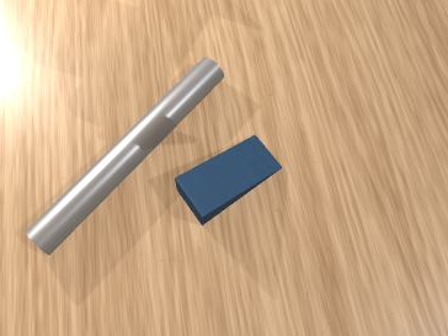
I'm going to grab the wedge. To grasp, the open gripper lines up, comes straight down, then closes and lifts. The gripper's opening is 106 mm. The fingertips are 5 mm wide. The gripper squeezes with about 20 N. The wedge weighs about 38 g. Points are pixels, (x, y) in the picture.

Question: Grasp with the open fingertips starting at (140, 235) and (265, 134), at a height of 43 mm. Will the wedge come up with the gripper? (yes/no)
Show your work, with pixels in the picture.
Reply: Way in: clear.
Between the pads: nothing. They close 12 mm short of it.
Answer: no
